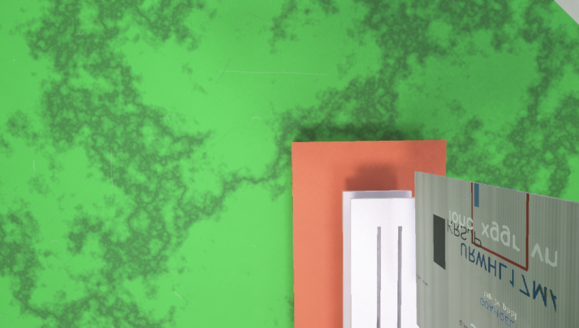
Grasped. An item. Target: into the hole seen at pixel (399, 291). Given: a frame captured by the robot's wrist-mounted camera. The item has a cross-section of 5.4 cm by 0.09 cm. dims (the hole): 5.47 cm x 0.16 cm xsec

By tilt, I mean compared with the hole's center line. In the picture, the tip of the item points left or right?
left
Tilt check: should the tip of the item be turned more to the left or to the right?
right
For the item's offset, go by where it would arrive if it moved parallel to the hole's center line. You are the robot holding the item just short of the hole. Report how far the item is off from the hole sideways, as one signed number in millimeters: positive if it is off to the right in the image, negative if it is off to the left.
-1.2 mm
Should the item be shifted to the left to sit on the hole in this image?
No
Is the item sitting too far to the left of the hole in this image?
Yes
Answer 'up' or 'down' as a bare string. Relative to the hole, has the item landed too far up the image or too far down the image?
up
